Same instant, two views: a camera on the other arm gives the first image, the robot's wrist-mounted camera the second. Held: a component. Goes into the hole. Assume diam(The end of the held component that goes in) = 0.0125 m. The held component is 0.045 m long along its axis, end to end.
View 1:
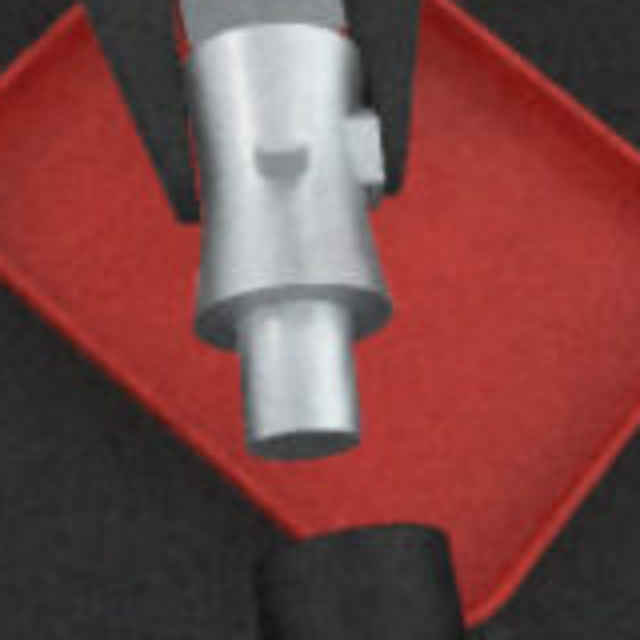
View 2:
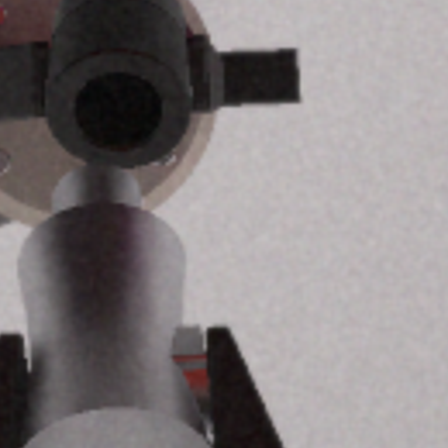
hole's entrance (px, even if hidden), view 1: (349, 550)
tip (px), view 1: (304, 445)
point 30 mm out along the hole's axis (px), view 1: (306, 294)
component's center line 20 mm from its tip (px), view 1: (289, 270)
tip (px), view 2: (97, 196)
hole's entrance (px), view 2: (118, 112)
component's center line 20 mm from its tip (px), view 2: (103, 302)
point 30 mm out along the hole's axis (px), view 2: (115, 256)
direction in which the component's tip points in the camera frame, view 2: [-0.02, -0.50, 0.87]
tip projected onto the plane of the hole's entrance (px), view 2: (98, 152)
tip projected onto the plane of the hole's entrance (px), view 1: (319, 540)

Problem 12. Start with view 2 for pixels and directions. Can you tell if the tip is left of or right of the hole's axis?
left

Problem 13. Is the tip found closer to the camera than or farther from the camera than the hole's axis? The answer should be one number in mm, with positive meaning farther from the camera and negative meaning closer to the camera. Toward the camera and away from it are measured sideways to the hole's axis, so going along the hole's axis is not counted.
7

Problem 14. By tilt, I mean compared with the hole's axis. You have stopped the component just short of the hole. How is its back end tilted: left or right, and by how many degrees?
Right, 4°
